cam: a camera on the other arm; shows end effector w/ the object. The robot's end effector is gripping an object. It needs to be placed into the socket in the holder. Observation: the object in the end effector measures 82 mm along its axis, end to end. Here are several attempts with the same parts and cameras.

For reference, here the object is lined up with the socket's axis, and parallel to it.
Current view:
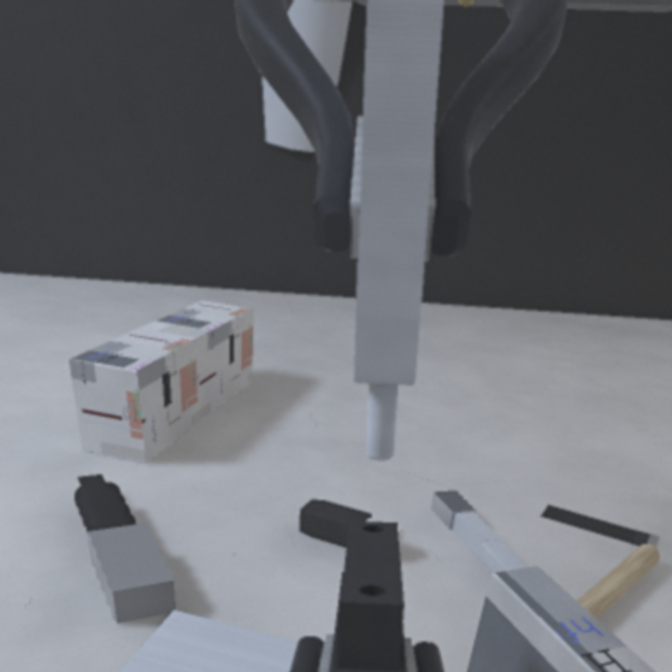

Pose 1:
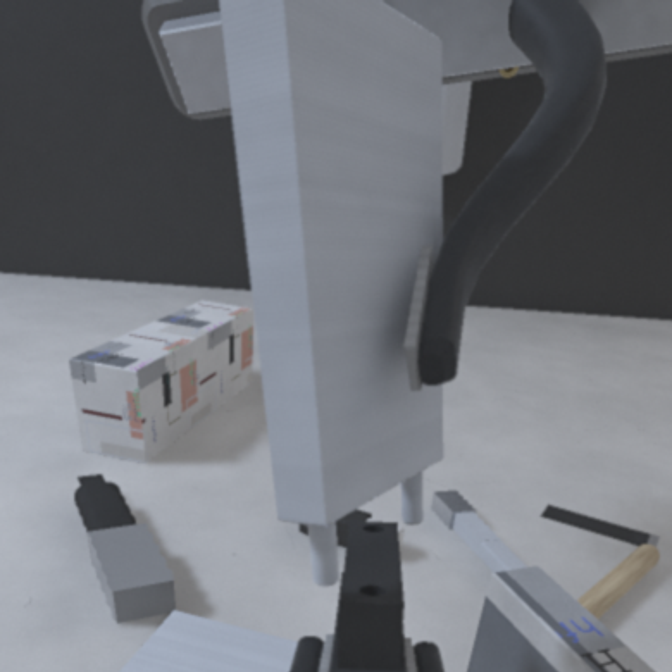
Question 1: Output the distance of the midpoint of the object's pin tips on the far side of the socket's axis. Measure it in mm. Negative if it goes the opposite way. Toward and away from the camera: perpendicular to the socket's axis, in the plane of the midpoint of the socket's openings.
-6.1
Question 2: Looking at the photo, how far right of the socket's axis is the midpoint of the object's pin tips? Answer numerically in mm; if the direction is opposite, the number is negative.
+0.2
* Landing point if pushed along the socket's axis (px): (373, 567)

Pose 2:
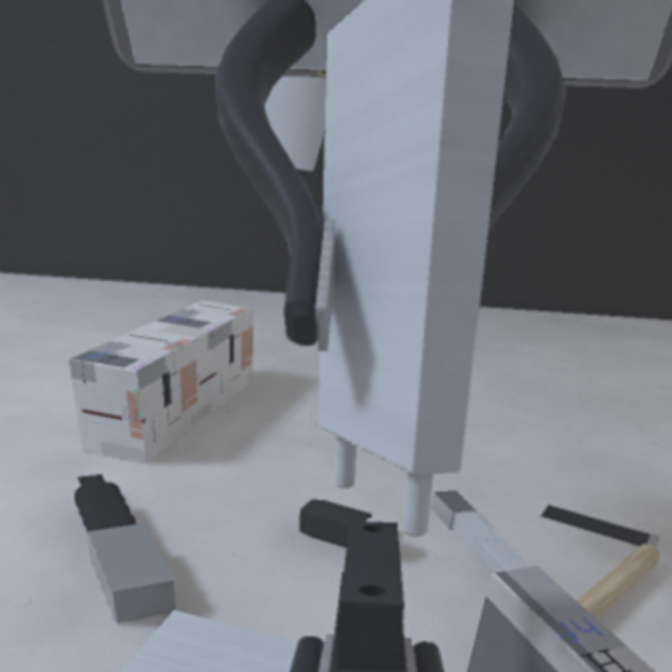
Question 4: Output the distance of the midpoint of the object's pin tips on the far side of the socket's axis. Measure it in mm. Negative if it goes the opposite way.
+5.0
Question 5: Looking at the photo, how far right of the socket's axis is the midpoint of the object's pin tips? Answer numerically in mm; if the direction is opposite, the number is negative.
+0.1
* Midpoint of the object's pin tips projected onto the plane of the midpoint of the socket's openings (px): (374, 547)

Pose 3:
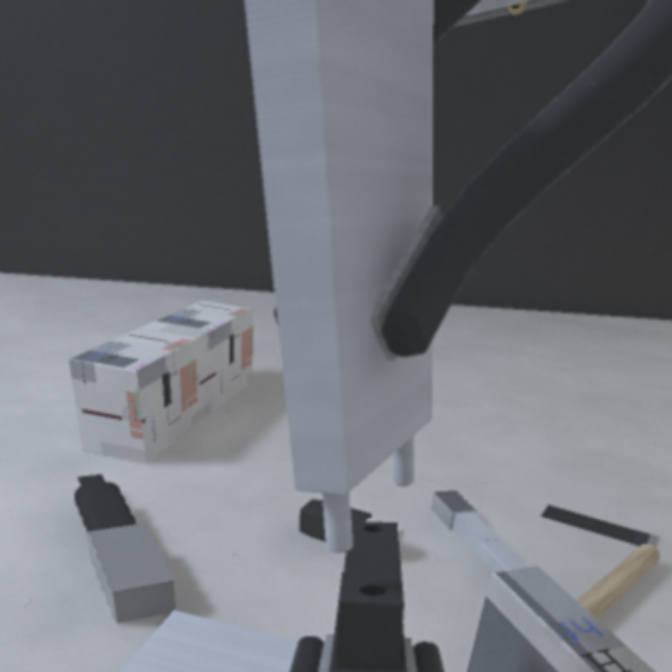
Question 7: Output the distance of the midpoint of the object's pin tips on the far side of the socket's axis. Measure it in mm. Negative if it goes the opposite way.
0.0
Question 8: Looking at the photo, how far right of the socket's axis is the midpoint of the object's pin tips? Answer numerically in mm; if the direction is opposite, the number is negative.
0.0
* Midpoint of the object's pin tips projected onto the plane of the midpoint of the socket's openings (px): (372, 556)

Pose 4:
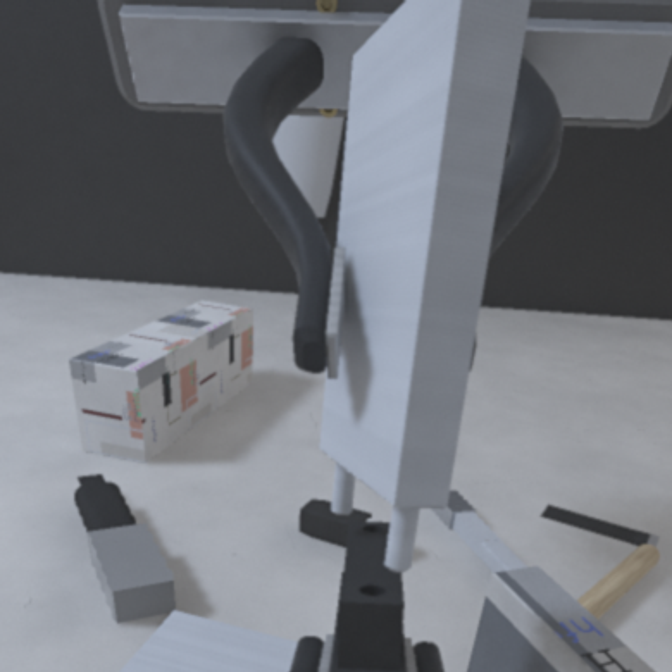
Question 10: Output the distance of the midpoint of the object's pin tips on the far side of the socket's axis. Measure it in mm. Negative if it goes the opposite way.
-2.9
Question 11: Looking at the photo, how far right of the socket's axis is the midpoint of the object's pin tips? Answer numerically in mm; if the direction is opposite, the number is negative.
-1.5
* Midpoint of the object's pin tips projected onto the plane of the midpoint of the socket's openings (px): (365, 560)

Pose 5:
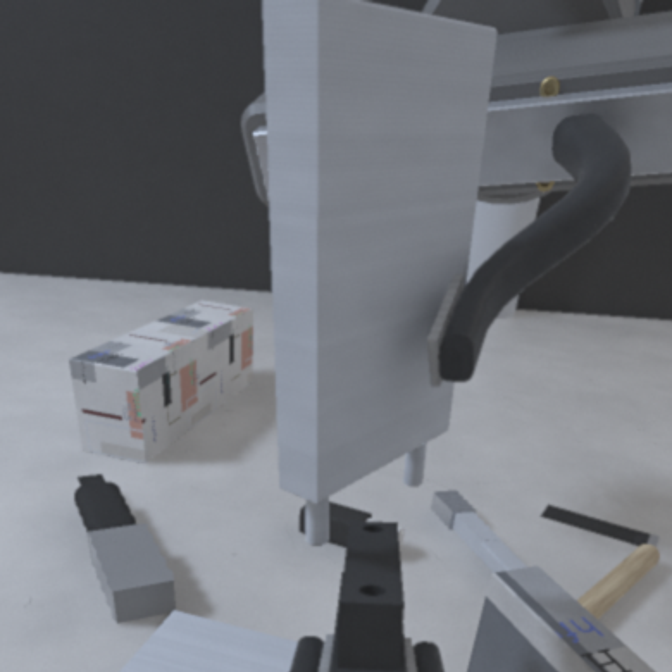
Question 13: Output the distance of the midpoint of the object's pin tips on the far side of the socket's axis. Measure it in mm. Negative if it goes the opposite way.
+14.2
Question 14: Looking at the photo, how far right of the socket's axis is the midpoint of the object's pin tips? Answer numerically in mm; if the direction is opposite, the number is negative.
-1.4
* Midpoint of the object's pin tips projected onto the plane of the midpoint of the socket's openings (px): (367, 533)

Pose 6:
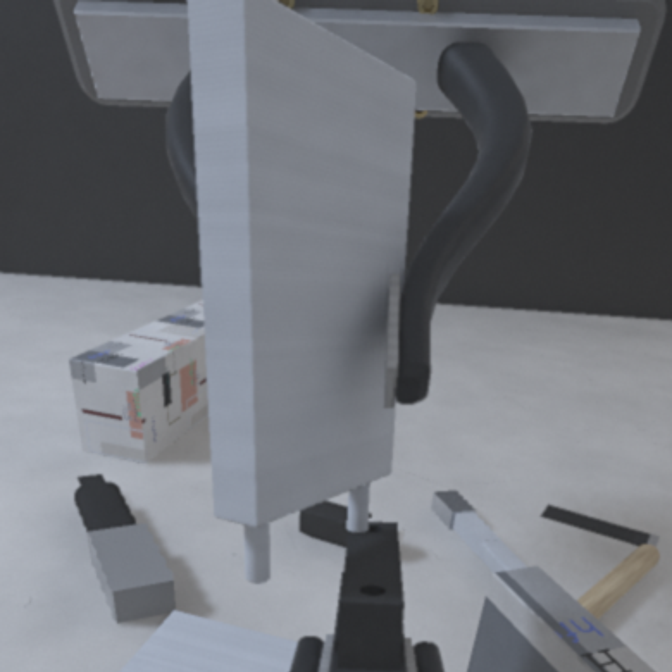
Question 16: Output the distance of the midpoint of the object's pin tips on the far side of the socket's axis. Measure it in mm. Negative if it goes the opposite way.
0.0
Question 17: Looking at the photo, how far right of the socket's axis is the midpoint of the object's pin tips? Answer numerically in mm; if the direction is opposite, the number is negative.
-12.2
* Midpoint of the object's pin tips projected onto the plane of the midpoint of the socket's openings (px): (312, 554)

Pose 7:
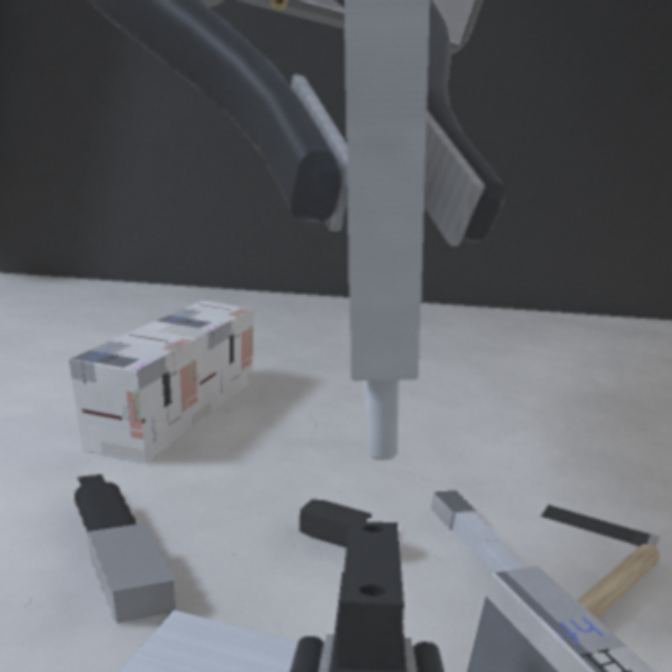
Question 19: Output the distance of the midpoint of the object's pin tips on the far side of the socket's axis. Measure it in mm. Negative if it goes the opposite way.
-8.2
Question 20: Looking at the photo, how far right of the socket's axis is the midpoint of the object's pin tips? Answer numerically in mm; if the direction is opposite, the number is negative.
-0.2
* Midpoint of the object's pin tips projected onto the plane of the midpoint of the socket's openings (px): (371, 571)
